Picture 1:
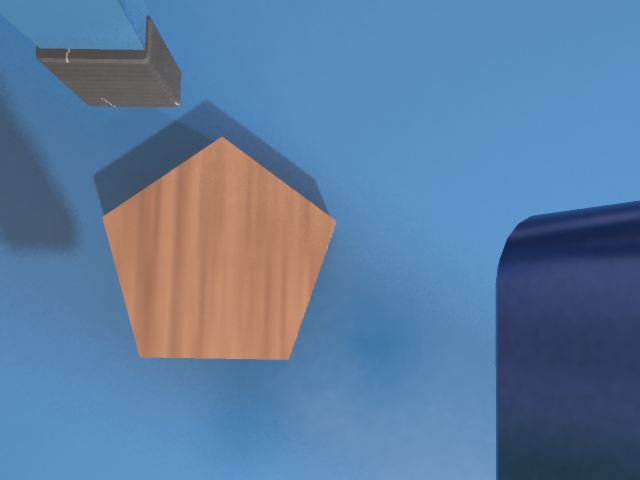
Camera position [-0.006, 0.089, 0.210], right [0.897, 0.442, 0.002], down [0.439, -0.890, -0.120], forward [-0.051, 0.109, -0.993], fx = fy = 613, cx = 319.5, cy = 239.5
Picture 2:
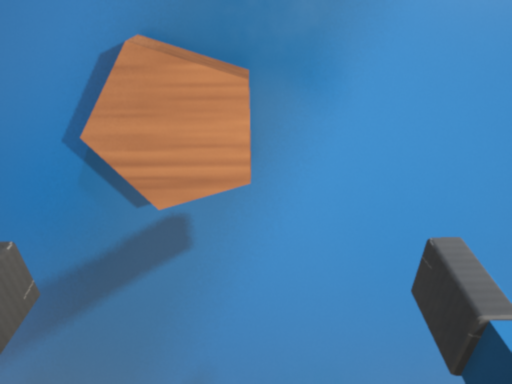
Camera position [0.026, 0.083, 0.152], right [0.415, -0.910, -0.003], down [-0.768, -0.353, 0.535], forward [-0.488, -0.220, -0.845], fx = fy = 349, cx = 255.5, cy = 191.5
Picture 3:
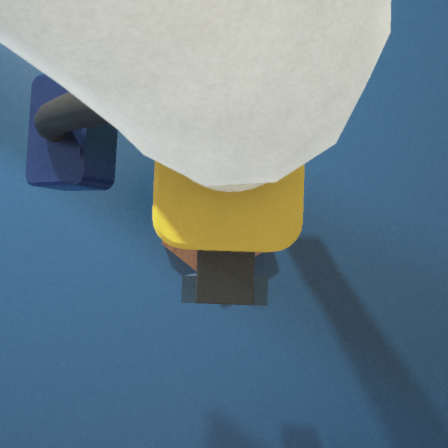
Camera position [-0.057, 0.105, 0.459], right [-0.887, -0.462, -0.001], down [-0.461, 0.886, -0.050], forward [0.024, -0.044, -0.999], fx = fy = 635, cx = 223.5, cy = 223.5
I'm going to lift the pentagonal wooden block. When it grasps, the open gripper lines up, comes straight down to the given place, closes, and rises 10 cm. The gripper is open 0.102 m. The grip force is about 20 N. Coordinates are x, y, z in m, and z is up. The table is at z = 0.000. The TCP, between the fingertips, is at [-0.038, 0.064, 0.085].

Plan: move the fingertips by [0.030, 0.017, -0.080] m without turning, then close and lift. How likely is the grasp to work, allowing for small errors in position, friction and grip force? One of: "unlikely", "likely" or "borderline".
unlikely
